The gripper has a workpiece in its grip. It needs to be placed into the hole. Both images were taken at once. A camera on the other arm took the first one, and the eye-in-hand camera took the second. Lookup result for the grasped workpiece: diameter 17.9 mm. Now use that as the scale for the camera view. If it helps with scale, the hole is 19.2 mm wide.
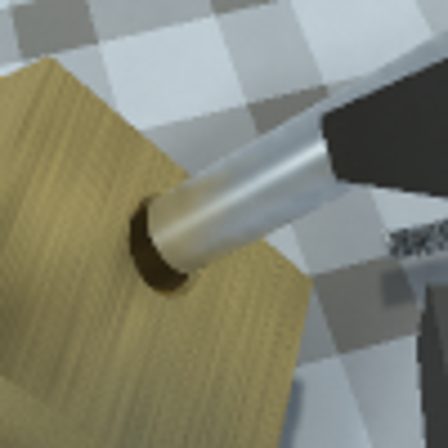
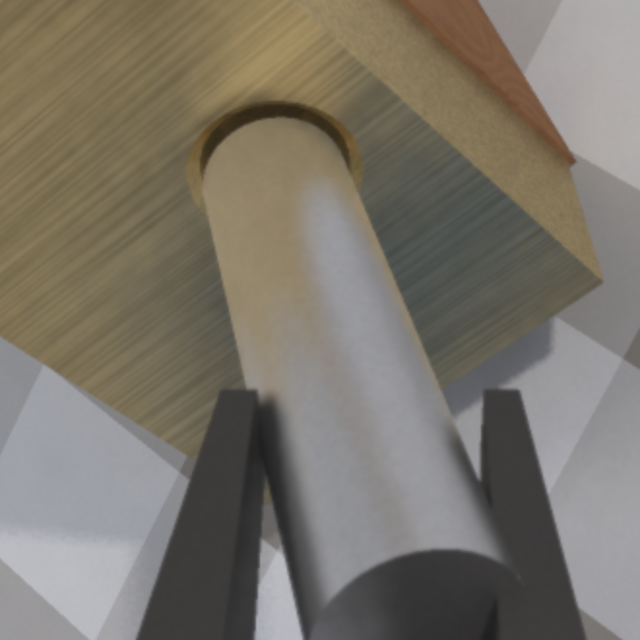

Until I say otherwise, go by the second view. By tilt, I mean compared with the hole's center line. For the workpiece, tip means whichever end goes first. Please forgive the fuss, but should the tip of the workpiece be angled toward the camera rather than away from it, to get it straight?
Yes
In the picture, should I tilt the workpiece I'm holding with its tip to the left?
No
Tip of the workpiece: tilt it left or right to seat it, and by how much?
Right by 7.6°
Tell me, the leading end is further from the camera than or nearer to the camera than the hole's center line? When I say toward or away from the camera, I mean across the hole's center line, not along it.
nearer
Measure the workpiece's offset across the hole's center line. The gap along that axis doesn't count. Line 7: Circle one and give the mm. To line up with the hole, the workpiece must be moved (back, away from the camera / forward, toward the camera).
Back, away from the camera, 1.5 mm
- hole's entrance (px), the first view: [166, 245]
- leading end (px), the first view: [177, 234]
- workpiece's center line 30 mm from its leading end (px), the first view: [286, 173]
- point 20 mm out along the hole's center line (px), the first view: [236, 224]
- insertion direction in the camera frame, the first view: [-0.74, 0.29, 0.61]
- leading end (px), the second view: [275, 182]
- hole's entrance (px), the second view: [275, 173]
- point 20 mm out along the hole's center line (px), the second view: [279, 279]
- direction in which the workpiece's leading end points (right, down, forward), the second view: [-0.23, -0.44, 0.87]
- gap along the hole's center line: 3.8 mm
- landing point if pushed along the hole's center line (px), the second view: [274, 163]
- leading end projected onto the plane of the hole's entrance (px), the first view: [164, 238]
